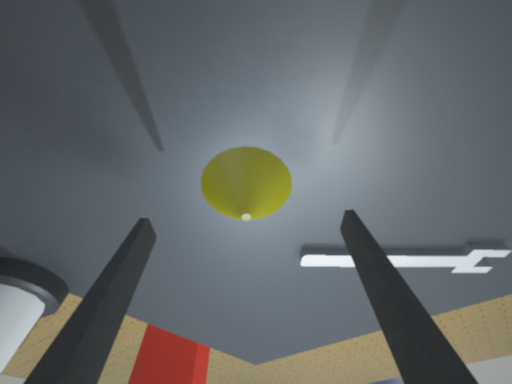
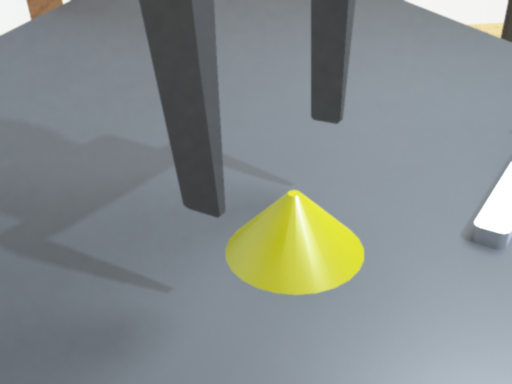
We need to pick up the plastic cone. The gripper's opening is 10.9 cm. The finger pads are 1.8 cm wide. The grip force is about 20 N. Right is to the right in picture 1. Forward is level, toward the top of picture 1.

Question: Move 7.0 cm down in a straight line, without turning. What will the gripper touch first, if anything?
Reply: The table
